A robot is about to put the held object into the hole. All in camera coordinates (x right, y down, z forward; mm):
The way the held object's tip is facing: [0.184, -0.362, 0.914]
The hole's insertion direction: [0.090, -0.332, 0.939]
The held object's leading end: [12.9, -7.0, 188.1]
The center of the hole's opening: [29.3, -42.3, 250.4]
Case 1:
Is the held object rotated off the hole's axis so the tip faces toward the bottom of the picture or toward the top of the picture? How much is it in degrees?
2° up

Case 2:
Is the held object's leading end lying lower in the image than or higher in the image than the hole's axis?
Lower

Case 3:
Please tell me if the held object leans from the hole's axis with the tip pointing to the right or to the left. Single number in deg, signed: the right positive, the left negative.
5

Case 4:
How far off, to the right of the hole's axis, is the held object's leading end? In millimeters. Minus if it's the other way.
-10.0
